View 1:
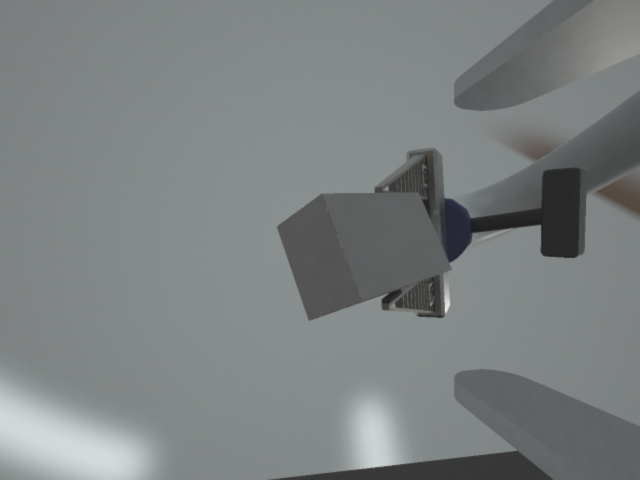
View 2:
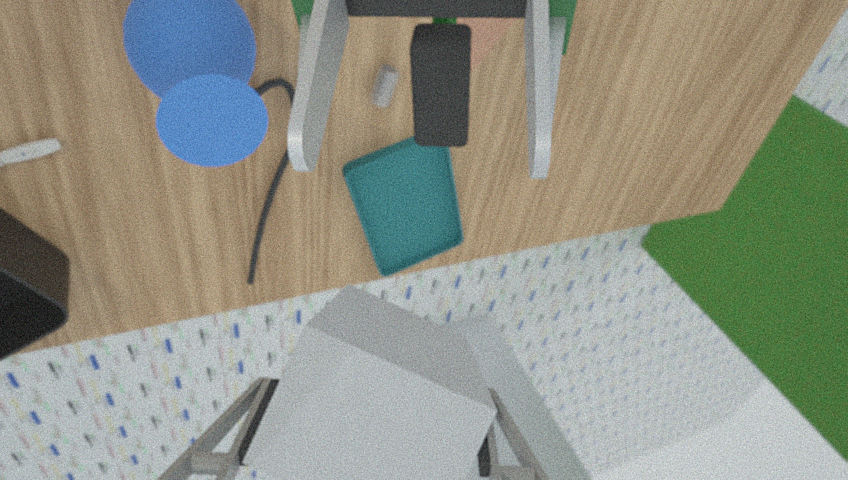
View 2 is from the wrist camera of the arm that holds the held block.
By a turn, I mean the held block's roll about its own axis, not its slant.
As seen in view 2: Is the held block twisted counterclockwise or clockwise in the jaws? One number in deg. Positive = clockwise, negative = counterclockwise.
22
